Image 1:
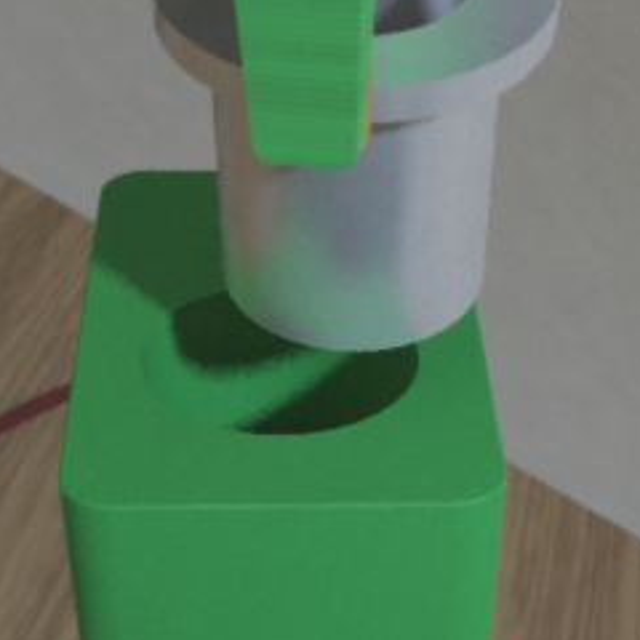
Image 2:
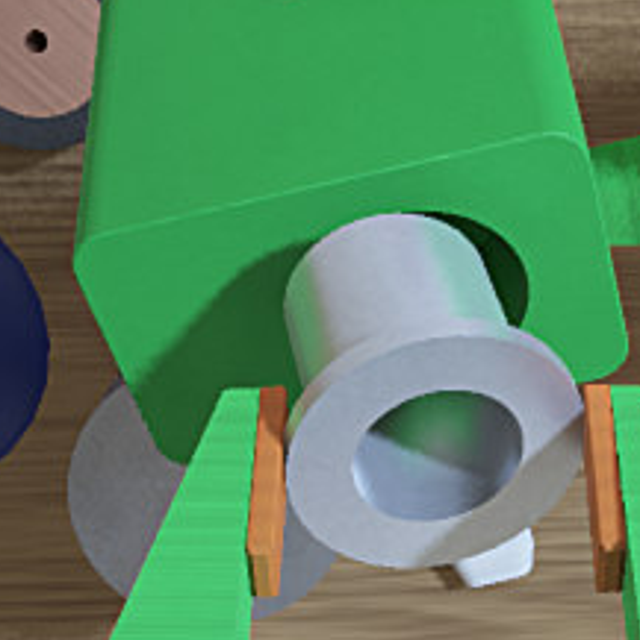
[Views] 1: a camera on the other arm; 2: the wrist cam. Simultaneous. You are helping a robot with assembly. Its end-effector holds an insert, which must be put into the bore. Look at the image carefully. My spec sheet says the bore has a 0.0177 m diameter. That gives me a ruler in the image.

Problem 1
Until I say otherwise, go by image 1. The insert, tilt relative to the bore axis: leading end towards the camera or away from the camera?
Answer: Away
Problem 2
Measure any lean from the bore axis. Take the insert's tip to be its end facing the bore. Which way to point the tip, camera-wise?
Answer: Toward the camera.
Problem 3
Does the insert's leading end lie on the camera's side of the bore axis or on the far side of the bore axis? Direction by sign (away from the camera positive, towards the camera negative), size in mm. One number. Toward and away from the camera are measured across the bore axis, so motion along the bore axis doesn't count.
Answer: 2
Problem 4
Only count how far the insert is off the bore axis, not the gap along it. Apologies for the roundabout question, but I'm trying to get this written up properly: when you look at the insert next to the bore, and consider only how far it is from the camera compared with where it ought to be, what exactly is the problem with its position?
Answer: It's too far from the camera
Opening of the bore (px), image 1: (280,355)
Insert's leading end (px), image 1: (353,266)
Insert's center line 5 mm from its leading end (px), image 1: (354,197)
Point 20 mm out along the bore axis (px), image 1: (274,40)
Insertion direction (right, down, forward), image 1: [-0.03, 0.73, 0.69]
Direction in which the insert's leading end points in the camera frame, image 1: [-0.03, 0.62, 0.78]
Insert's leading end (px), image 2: (386,300)
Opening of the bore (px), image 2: (422,299)
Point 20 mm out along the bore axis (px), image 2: (441,465)
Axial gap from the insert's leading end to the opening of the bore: 5 mm
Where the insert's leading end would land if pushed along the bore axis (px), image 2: (383,261)
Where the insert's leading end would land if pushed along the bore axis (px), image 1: (352,337)
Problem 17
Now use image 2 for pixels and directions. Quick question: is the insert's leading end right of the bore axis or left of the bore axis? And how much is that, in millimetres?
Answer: Left, 3 mm
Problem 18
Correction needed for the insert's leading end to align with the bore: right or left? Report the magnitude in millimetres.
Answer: Right, 3 mm
